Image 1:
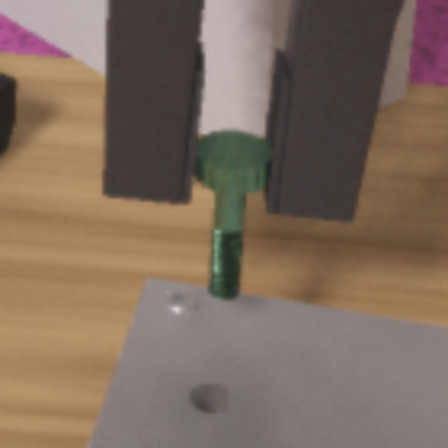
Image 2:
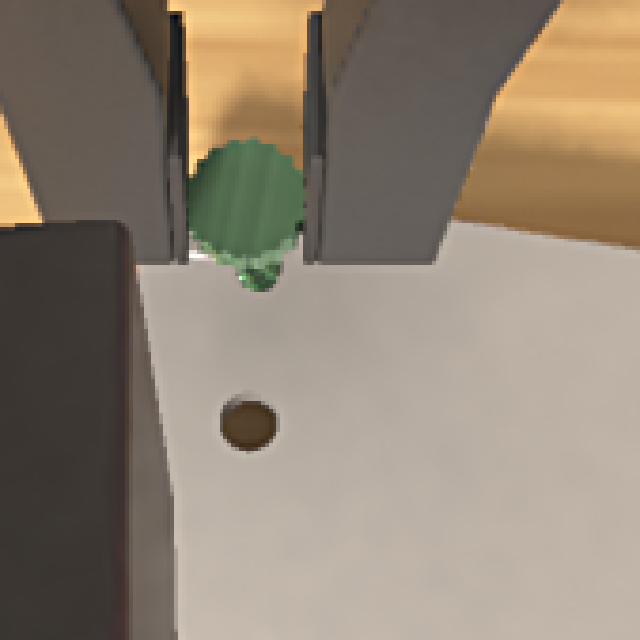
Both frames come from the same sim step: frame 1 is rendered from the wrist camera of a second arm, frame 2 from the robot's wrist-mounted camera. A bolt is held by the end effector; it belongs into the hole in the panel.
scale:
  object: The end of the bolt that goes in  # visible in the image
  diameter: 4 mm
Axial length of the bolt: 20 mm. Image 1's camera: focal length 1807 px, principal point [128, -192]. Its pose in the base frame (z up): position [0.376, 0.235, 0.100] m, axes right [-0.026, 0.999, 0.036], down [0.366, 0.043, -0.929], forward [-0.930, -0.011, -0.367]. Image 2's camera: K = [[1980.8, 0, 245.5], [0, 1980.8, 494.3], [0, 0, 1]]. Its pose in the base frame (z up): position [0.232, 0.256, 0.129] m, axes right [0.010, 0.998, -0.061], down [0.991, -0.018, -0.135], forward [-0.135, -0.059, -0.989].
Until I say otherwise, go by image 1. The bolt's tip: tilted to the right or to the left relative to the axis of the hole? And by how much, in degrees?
0 degrees
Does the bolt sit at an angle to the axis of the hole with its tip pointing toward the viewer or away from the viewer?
toward
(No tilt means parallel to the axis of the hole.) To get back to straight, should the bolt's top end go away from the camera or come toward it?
Toward
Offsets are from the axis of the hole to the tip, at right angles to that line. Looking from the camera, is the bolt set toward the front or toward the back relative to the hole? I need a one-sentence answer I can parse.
It is set toward the back.
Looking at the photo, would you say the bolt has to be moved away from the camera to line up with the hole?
No
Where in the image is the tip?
[224, 292]
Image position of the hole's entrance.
[211, 398]
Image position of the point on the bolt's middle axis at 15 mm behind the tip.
[230, 187]
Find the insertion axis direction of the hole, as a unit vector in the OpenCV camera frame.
[-0.04, 0.93, 0.37]
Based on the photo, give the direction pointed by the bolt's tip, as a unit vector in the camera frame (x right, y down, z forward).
[-0.04, 0.94, 0.34]
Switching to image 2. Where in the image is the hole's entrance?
[248, 421]
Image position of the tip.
[259, 270]
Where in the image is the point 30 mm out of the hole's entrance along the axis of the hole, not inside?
[224, 352]
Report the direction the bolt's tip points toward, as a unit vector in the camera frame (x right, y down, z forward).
[0.06, 0.16, 0.99]
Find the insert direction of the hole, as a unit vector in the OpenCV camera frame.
[0.06, 0.13, 0.99]
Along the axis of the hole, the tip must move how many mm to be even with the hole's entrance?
6.2 mm
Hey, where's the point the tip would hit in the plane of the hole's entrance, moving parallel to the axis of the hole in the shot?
[263, 287]
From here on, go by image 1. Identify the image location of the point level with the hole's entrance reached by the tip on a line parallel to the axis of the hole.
[221, 333]
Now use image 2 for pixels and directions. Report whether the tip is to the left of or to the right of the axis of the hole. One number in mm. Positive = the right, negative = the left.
1.3
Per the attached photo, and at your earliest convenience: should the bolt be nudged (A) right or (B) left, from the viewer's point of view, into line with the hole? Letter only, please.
B
